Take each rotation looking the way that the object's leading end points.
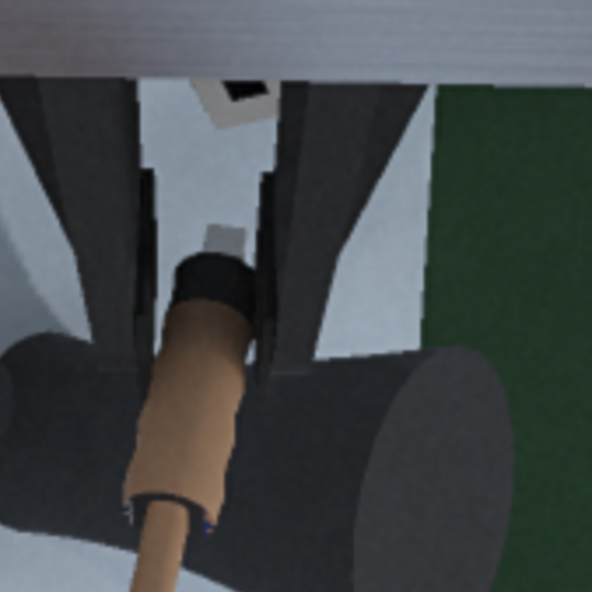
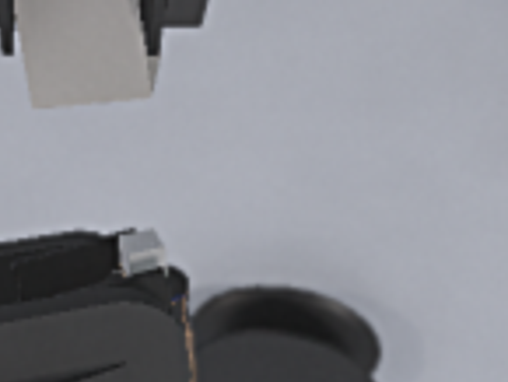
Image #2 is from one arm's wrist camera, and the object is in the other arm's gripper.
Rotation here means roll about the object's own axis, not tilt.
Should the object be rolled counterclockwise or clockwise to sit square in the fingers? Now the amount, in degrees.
0°
